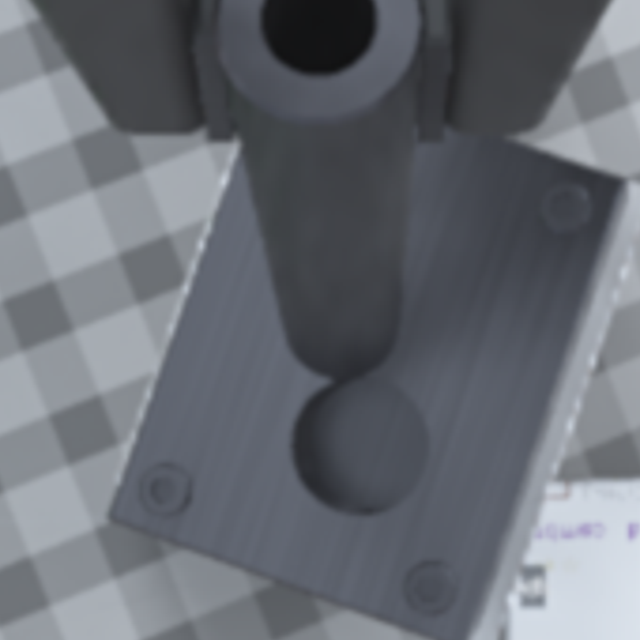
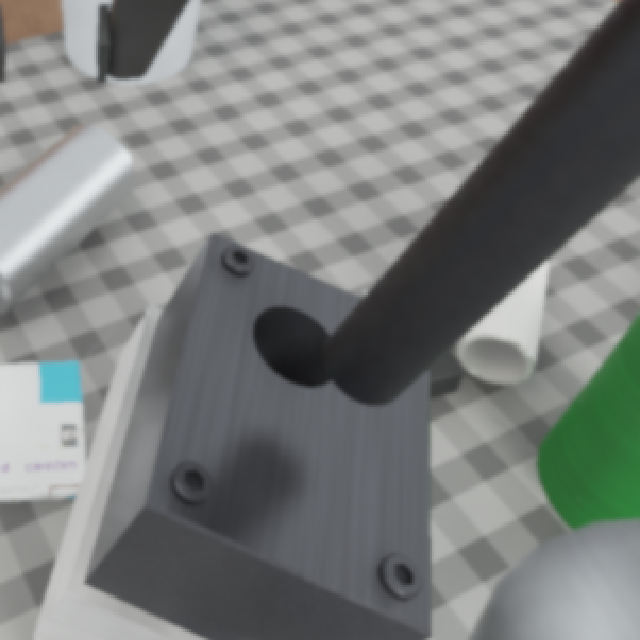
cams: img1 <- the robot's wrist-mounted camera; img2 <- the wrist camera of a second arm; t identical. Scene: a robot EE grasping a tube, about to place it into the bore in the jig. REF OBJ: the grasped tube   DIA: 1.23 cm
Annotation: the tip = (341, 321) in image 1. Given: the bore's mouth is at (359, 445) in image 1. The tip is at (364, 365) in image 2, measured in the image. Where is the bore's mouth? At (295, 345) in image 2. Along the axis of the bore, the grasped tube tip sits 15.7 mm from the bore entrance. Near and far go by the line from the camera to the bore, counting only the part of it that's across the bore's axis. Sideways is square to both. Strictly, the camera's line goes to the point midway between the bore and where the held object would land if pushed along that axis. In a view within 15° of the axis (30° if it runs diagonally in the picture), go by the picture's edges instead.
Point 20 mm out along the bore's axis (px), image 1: (337, 449)
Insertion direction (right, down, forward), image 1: [0.11, 0.08, 0.99]
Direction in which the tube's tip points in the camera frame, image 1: [0.00, 0.21, 0.98]
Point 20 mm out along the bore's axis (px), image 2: (353, 274)
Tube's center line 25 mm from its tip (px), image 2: (447, 280)
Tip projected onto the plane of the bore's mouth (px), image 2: (314, 418)
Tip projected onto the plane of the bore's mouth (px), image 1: (358, 326)
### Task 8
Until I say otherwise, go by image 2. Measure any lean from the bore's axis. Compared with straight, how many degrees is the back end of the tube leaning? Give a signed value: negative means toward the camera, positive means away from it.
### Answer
-9°
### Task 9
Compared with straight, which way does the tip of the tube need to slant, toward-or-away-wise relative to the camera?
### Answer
Toward the camera
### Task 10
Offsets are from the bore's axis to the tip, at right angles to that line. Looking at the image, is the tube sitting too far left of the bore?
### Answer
No
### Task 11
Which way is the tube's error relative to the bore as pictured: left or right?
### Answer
Right
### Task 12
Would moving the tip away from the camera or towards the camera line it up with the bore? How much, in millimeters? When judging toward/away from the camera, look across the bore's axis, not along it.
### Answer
9 mm away
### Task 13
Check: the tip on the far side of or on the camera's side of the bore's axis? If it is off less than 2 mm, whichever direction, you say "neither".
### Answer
Camera's side
